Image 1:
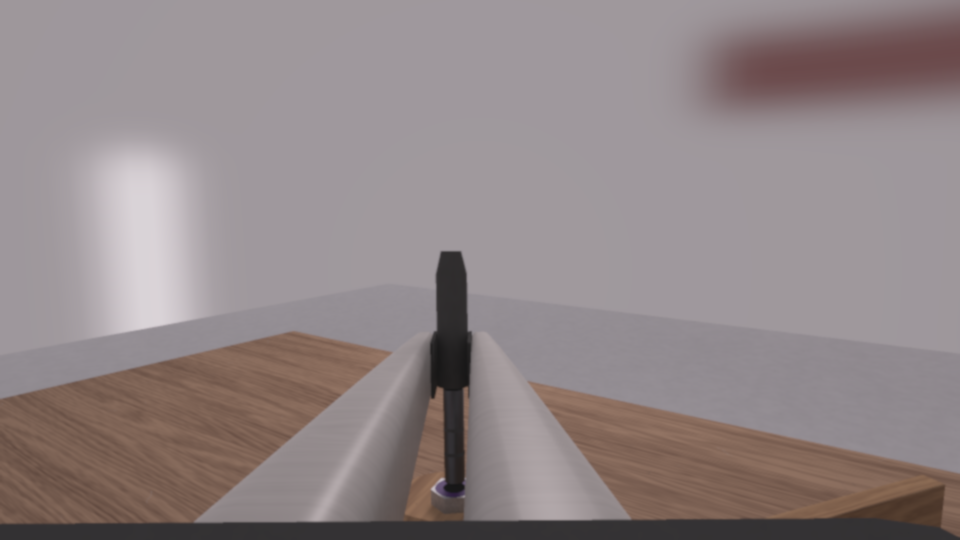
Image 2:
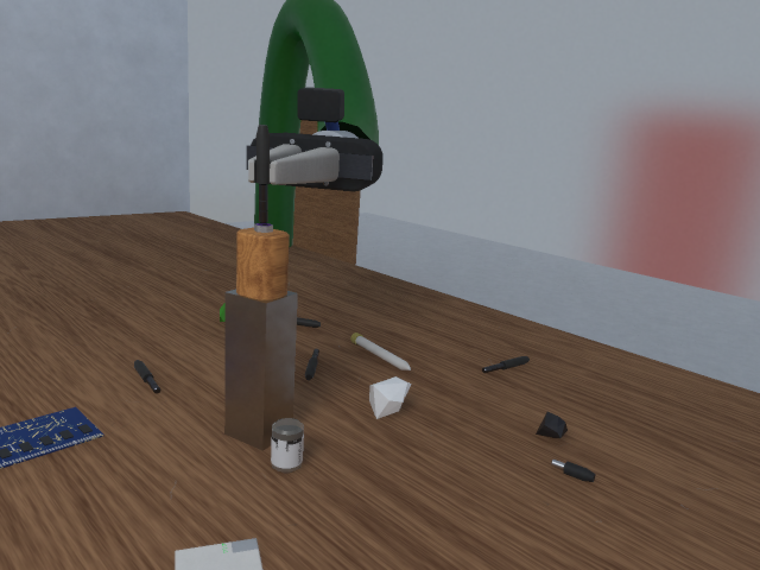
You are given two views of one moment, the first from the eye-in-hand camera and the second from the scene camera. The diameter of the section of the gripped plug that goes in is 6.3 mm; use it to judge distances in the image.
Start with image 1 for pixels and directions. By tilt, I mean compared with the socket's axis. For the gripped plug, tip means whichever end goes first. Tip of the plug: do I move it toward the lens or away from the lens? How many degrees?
Away from the lens, 6°

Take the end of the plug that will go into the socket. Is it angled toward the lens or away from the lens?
Toward the lens

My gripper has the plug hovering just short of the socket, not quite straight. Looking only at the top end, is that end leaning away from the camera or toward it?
Away from the camera.
